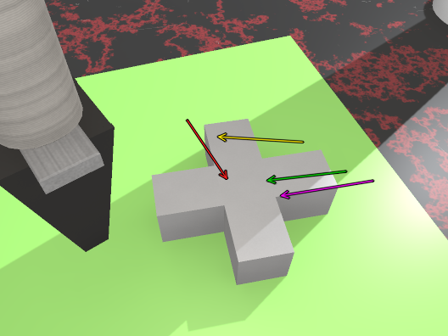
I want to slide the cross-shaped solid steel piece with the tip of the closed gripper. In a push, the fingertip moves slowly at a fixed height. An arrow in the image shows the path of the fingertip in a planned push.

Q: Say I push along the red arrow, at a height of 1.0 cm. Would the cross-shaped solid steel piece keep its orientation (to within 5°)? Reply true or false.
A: true
